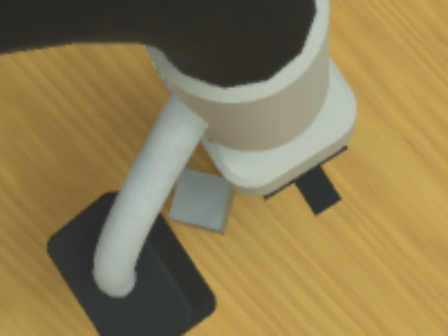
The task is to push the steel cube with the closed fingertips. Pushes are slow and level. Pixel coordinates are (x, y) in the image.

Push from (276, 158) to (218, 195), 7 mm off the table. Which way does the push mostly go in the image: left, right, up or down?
left

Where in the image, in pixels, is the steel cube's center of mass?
(203, 202)

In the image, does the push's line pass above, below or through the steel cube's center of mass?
Through it

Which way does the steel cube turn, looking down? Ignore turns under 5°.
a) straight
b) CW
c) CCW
a
